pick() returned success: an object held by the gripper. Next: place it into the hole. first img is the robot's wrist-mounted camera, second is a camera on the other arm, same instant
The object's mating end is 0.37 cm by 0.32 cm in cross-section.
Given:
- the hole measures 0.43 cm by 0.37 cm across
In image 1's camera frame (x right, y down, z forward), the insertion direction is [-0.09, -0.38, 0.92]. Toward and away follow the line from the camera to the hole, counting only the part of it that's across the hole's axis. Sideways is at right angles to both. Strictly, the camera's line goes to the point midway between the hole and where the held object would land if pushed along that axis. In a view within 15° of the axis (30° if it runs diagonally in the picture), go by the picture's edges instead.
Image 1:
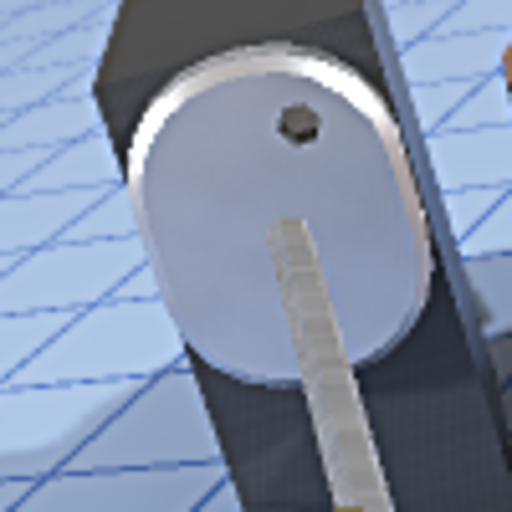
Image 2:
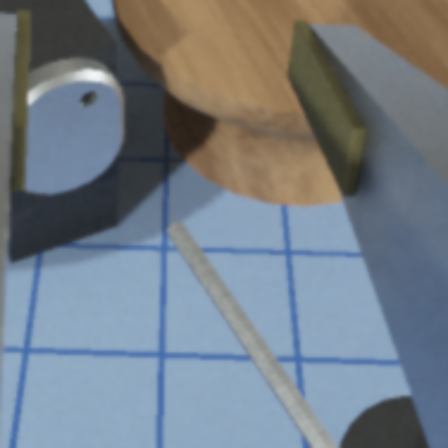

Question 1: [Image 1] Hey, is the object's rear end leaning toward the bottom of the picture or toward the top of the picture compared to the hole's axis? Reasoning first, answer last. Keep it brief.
Tip at (288, 234)
30 mm back along its center line: (335, 404)
If it were straight, that would be at (282, 365)
The difference has a component of 42.1 px toward the bottom of the picture
At about 13.58 px/mm, that's 42.1 / 13.58 = 3.1 mm
Its rear end leans asin(3.1 / 30) = 6° that way, so its tip points toward the top of the picture
Answer: Down
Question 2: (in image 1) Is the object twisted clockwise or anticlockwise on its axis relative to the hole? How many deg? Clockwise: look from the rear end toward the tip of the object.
Unclear from this view: probably between 34 degrees clockwise and 3 degrees clockwise. A closer look or another angle would help.
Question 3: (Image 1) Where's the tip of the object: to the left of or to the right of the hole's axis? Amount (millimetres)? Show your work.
Tip at (288, 234), hole at (299, 124)
Gap along the axis ≈ 39.5 mm
Pushed straight in, it lands at (293, 107)
Its miss has a component of 5.1 px to the left
Scale that way ≈ 10.73 px/mm
Offset = 5.1 / 10.73 = 0.5 mm
Answer: 0.5 mm left
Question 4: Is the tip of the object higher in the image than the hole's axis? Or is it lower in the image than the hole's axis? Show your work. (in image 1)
Tip at (288, 234), hole at (299, 124)
Gap along the axis ≈ 39.5 mm
Pushed straight in, it lands at (293, 107)
Its miss has a component of 17.5 px toward the top of the picture
Scale that way ≈ 10.42 px/mm
Offset = 17.5 / 10.42 = 1.7 mm
Answer: Higher
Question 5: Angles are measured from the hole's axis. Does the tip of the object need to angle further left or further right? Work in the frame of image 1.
Further right
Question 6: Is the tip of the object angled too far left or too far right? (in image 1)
Too far left
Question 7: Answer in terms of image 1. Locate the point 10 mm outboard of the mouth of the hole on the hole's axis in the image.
(298, 153)
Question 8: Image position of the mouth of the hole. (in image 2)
(88, 99)
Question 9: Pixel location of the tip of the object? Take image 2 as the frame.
(173, 227)
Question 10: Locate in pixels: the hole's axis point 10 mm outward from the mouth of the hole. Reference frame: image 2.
(108, 129)
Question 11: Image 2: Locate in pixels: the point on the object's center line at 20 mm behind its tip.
(234, 316)
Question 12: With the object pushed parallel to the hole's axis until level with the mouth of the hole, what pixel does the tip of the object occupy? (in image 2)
(88, 92)
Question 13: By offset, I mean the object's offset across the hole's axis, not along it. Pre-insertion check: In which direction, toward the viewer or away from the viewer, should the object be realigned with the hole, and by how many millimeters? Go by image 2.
Away from the viewer, 1.6 mm
